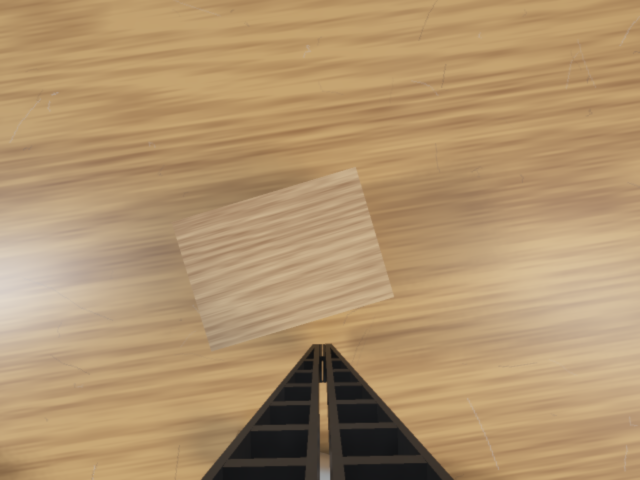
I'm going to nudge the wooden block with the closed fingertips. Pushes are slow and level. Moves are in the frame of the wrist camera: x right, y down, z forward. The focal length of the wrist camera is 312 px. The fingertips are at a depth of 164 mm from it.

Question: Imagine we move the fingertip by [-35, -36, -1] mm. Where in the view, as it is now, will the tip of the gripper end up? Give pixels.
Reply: [254, 286]

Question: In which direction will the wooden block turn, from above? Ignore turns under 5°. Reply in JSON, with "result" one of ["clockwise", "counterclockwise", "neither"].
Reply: {"result": "clockwise"}

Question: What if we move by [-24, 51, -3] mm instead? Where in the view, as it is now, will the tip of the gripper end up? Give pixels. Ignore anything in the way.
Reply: [275, 456]

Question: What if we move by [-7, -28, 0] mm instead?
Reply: [309, 303]
